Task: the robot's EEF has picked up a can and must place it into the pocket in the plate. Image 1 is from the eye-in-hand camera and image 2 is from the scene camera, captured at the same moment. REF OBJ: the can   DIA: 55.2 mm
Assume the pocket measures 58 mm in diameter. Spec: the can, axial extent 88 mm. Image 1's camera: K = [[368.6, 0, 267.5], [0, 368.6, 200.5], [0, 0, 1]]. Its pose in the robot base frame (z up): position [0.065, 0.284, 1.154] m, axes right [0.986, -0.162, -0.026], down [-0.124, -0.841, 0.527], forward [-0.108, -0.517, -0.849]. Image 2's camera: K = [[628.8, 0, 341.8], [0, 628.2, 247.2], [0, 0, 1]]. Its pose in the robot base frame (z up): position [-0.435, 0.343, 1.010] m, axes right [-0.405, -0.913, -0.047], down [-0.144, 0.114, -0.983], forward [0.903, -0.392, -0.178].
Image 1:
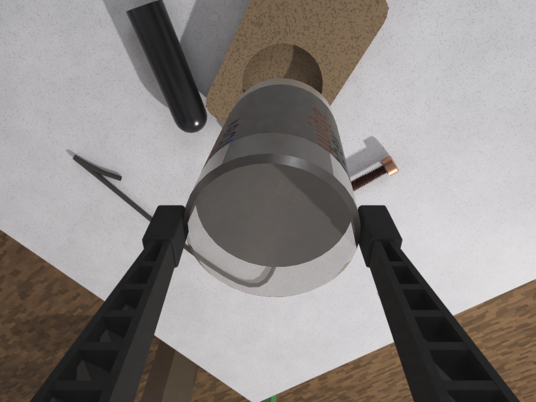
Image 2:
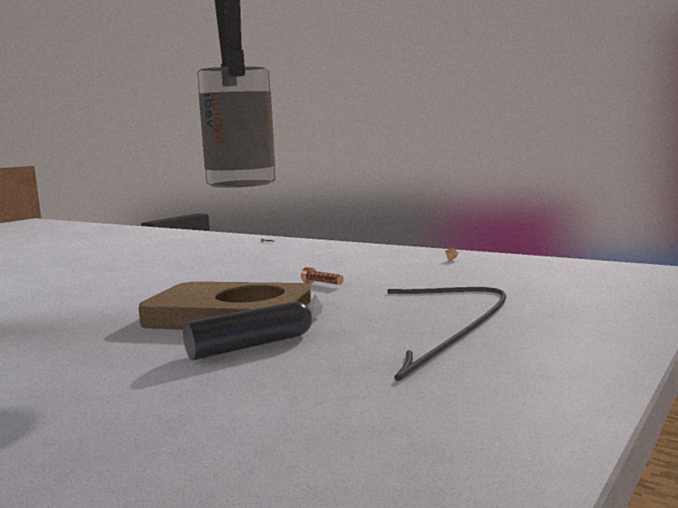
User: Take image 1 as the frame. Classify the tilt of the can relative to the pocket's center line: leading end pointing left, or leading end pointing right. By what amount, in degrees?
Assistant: right, 3°
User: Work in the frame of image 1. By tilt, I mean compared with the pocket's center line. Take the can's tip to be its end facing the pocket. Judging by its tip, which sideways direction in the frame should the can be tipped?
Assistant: Left
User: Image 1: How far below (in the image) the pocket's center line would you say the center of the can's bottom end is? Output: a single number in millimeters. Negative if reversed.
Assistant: -0.3
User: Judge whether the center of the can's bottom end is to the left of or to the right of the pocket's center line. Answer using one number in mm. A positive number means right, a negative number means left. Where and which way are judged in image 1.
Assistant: -1.0
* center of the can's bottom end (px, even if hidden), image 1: [281, 132]
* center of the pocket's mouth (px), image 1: [282, 86]
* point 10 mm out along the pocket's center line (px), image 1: [282, 90]
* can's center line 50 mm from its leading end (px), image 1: [276, 179]
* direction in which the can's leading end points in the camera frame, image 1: [0.07, -0.53, 0.85]
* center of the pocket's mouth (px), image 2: [249, 293]
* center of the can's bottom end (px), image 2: [241, 183]
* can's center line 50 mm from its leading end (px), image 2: [236, 119]
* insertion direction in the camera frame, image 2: [0.05, 0.98, 0.18]
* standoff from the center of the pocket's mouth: 90.2 mm
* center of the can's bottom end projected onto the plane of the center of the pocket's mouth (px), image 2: [249, 293]
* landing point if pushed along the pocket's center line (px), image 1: [280, 86]
